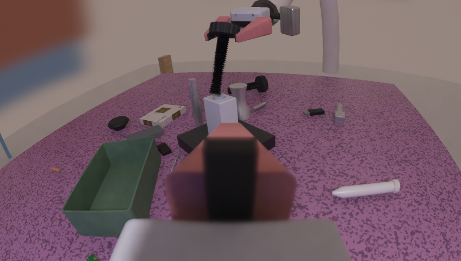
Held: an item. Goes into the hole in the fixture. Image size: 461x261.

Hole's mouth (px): (219, 97)
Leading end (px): (214, 93)
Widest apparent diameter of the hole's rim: 13 px
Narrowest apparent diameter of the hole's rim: 4 px
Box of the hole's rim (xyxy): [212, 95, 225, 99]
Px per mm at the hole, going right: 0.6
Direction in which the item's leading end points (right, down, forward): [-0.15, 0.96, 0.24]
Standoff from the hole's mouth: 0.56 cm
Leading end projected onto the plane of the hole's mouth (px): (215, 97)
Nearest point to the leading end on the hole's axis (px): (218, 94)

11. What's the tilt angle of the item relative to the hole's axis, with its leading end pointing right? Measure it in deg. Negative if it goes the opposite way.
-15

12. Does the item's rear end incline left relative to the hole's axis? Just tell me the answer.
No

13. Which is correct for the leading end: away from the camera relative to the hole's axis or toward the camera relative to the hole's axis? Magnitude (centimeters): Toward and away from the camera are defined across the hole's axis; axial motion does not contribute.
Unclear from this view: somewhere between 1.10 cm toward and 0.90 cm away. I'd look again from closer, or from another side.

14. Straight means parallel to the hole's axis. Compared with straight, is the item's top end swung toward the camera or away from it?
The top end is swung away from the camera.

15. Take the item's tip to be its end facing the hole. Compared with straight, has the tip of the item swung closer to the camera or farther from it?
closer
